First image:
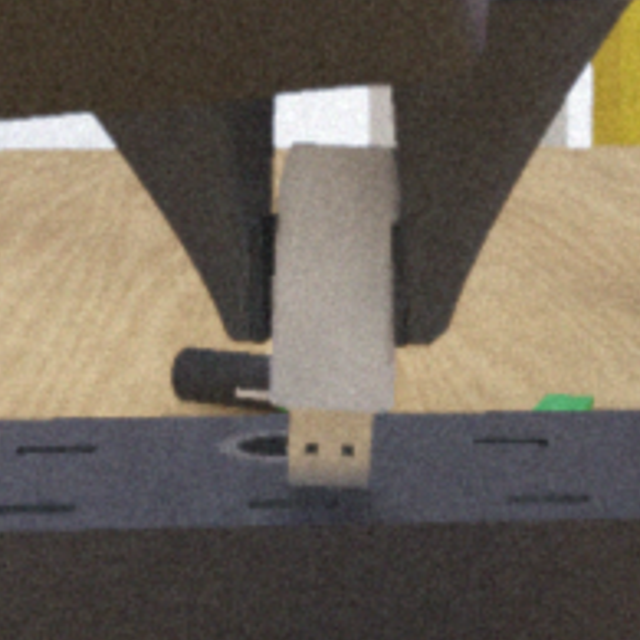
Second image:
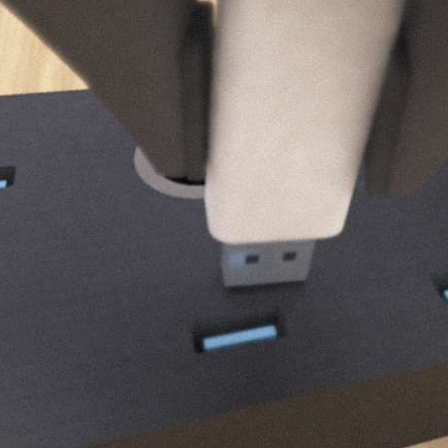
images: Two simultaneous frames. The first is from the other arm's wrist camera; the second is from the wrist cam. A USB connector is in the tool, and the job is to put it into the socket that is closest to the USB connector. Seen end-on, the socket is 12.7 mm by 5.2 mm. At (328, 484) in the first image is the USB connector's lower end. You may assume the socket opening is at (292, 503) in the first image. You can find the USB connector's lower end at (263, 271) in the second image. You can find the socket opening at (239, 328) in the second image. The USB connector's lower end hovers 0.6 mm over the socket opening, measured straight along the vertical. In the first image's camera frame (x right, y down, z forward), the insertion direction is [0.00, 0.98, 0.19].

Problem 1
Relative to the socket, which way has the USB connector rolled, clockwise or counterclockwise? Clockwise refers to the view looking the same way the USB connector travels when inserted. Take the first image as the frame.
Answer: Clockwise
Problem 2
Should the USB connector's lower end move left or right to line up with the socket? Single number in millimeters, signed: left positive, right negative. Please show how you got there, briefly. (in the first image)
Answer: Bottom at (328, 484), socket at (292, 503)
Gap along the axis ≈ 0.6 mm
Pushed straight in, it lands at (328, 489)
Its miss has a component of 35.4 px right
Scale that way ≈ 6.98 px/mm
Offset = 35.4 / 6.98 = 5.1 mm
Answer: +5.1
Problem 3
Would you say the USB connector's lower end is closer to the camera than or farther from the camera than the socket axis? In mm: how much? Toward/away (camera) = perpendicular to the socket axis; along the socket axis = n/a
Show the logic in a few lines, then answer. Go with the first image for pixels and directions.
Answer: The first image: bottom at (328, 484), socket at (292, 503)
The second image: bottom at (263, 271), socket at (239, 328)
Let g be the gap along the axis, d the offset away from the first image's camera, and s the offset to the right in the first image
s ≈ 5.1 mm
In the first image it looks 2.7 mm out along the axis: 0.97 g + 0.26 d = 2.7
In the second image it looks 8.0 mm out along the axis: 0.54 g + 0.82 d + 0.19 s = 8.0
Solving: g = 0.6 mm, d = 8.2 mm
Answer: 8.2 mm farther
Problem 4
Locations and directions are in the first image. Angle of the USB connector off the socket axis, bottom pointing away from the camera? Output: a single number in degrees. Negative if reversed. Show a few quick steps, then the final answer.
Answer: If it were straight, the USB connector would be seen about 76° from end-on
It's seen about 77° from end-on
Its tail end leans 77 - 76 = 1° farther from the camera, so its bottom points closer to the camera
Answer: -1
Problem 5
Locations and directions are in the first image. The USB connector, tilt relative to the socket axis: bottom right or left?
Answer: Left
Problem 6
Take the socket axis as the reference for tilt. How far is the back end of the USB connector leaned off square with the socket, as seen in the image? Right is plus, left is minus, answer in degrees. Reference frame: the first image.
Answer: 3°
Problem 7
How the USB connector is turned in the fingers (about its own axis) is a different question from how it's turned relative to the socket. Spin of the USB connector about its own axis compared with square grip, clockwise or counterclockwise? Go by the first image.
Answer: Counterclockwise
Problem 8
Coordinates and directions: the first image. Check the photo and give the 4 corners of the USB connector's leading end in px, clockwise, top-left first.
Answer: (287, 479), (369, 483), (369, 490), (286, 486)
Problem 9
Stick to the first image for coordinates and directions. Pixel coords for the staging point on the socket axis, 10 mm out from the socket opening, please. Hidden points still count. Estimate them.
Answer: (292, 434)
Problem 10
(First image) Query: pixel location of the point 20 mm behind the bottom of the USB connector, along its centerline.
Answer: (334, 349)
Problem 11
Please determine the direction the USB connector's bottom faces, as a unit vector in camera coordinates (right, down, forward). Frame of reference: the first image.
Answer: [-0.05, 0.98, 0.17]
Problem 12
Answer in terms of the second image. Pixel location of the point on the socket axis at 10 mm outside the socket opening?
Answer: (241, 282)
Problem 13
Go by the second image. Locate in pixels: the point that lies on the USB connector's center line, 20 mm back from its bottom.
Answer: (280, 167)
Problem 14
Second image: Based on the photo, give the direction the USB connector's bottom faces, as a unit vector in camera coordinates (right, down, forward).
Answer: [-0.15, 0.77, 0.62]
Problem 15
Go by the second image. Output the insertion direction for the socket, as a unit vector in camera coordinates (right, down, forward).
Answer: [-0.10, 0.75, 0.65]
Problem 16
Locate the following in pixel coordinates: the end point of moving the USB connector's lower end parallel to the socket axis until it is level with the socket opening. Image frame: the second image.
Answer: (263, 274)
